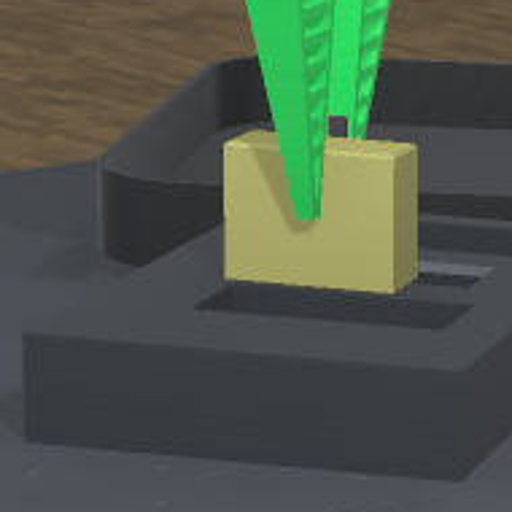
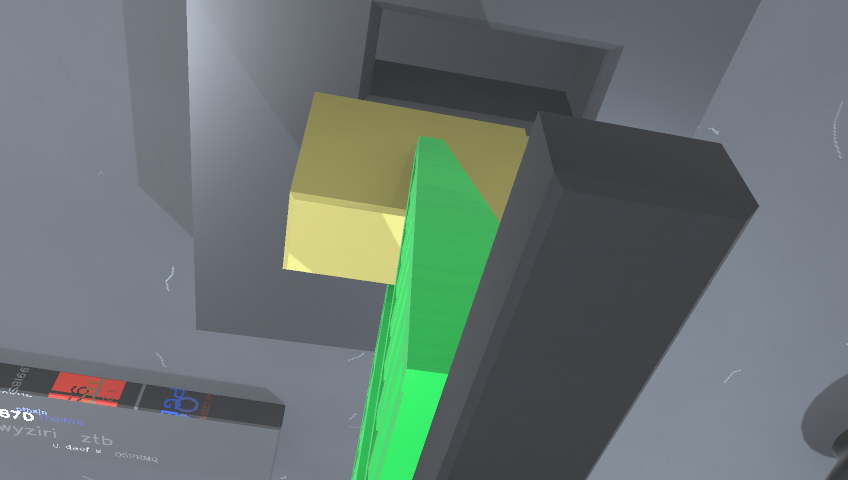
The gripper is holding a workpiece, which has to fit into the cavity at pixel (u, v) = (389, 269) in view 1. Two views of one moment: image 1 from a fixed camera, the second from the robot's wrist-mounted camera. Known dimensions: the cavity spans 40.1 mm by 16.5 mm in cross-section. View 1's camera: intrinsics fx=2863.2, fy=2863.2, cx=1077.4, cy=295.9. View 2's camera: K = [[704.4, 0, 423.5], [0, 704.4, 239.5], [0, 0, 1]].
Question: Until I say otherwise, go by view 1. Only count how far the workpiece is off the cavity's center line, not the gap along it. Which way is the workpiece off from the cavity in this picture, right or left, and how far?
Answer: Left, 15.1 mm

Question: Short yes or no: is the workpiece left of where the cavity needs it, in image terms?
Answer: Yes

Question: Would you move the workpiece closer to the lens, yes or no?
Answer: No

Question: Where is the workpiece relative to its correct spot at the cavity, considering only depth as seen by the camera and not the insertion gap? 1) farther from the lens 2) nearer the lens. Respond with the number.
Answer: 2

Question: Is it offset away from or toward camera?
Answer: Toward
